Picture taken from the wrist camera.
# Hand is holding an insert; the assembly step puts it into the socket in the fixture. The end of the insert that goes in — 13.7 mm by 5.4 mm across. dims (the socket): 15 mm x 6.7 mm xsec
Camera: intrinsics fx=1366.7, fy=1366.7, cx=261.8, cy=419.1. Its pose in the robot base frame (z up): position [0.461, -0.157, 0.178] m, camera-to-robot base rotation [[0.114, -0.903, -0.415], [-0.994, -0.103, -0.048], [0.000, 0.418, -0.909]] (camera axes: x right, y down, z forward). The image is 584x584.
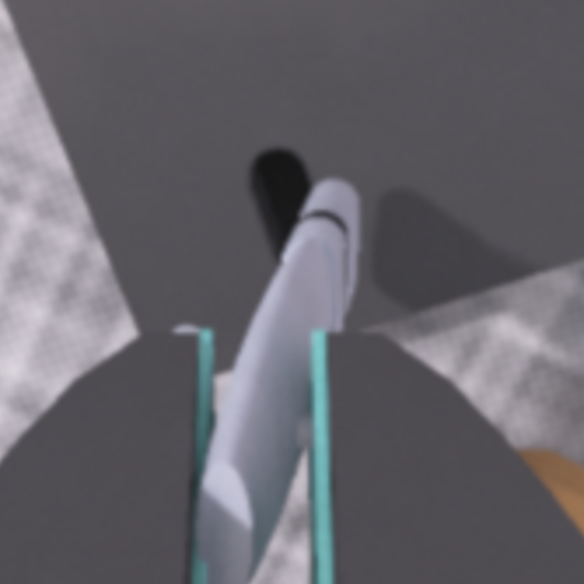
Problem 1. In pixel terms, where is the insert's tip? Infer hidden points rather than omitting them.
[334, 237]

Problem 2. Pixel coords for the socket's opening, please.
[289, 210]

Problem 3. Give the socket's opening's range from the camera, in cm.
16.4 cm

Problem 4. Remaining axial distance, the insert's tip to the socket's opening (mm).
11 mm

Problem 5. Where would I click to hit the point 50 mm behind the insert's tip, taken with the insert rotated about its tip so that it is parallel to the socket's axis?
[365, 428]

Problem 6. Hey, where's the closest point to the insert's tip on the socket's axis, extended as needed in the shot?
[291, 239]

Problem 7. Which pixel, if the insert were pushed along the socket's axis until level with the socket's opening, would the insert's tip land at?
[329, 209]

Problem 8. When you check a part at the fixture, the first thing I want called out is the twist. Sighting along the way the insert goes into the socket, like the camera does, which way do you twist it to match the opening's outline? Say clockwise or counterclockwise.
counterclockwise

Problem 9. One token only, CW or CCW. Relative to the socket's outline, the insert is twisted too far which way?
CW

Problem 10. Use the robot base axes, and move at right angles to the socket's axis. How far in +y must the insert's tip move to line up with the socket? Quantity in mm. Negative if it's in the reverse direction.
5

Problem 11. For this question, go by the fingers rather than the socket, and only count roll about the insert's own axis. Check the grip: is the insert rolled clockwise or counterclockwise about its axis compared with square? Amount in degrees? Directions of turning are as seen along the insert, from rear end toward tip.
0°

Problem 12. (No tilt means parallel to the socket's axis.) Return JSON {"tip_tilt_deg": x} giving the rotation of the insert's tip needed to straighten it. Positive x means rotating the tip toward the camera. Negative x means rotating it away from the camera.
{"tip_tilt_deg": -2}

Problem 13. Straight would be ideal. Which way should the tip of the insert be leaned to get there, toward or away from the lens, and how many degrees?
Away from the lens, 2°

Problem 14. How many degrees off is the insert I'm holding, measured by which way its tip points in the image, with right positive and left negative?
10°

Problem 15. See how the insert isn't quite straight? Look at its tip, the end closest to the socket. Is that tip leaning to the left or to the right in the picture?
Right

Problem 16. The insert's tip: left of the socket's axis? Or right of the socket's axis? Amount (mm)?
Right, 5 mm

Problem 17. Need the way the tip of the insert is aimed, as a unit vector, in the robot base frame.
[0.07, -0.16, -0.98]

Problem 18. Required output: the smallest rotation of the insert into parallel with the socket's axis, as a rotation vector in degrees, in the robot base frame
[9, 4, 0]
